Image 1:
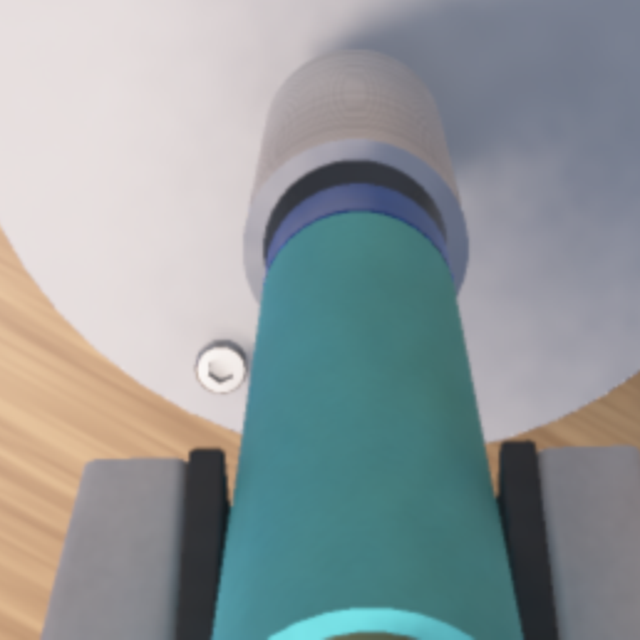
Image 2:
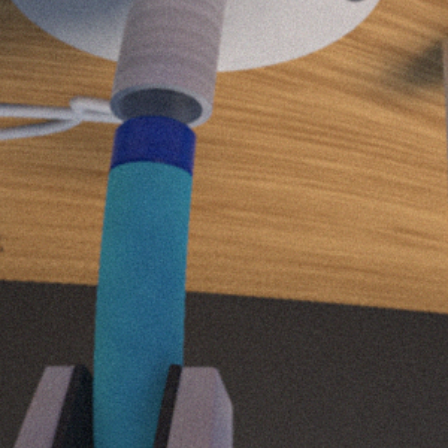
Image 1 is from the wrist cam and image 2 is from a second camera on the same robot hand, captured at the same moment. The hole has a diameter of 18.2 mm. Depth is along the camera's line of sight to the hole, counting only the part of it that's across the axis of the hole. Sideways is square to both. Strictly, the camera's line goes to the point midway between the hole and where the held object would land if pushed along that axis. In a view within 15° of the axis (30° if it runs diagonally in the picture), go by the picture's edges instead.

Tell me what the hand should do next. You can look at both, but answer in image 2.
It's lined up and straight, so slide it straight in.
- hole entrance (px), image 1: (355, 249)
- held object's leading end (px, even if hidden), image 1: (358, 270)
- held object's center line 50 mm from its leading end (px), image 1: (363, 501)
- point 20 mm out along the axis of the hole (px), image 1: (357, 317)
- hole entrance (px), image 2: (160, 109)
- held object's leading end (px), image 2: (156, 132)
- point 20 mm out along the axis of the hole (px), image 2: (150, 196)
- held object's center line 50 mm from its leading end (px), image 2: (138, 374)
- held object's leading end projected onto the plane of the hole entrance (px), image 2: (159, 108)
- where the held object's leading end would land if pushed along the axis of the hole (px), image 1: (357, 252)
